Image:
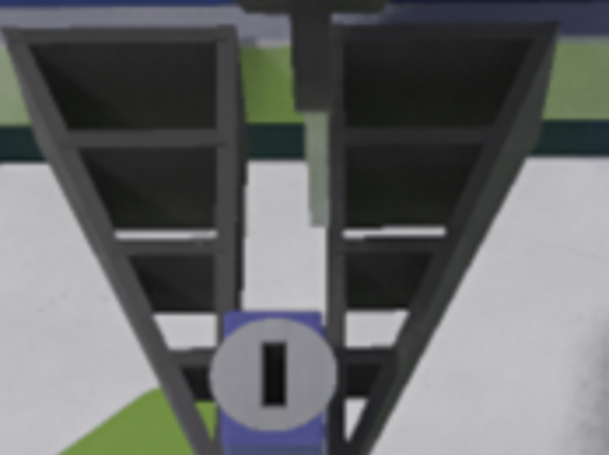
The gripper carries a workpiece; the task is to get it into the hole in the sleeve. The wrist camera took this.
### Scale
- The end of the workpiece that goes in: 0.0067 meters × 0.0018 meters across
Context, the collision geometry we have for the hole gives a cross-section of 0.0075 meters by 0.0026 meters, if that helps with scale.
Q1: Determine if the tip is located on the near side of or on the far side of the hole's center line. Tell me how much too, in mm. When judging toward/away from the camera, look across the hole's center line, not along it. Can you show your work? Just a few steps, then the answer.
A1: Tip at (319, 213), hole at (273, 374)
Gap along the axis ≈ 11.0 mm
Pushed straight in, it lands at (321, 272)
Its miss has a component of 98.1 px to the far side
Scale that way ≈ 8.59 px/mm
Offset = 98.1 / 8.59 = 11.4 mm
=> Far side, 11.4 mm
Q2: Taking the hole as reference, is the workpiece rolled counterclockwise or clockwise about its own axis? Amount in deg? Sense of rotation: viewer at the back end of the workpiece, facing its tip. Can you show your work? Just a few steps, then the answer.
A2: Across its tip, its midline runs from (310, 213) to (328, 213)
Matched to the hole, that would run from (310, 213) to (328, 213)
So it's rolled about 0°
=> 0°
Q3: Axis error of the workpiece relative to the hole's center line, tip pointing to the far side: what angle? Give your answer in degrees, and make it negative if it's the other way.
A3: 2
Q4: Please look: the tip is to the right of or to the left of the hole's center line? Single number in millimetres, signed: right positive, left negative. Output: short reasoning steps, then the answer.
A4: Tip at (319, 213), hole at (273, 374)
Gap along the axis ≈ 11.0 mm
Pushed straight in, it lands at (321, 272)
Its miss has a component of 54.8 px right
Scale that way ≈ 9.76 px/mm
Offset = 54.8 / 9.76 = 5.6 mm
=> 5.6
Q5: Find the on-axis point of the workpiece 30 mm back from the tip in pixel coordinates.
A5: (313, 11)
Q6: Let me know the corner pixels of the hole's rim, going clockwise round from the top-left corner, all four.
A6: (261, 341), (286, 341), (286, 407), (260, 407)
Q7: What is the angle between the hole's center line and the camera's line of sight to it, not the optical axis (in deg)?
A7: 28°
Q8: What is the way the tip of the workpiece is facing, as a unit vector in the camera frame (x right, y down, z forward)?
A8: [0.00, 0.33, 0.94]
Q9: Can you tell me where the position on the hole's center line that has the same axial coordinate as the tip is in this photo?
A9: (267, 320)
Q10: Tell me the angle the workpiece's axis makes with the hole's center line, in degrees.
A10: 2°
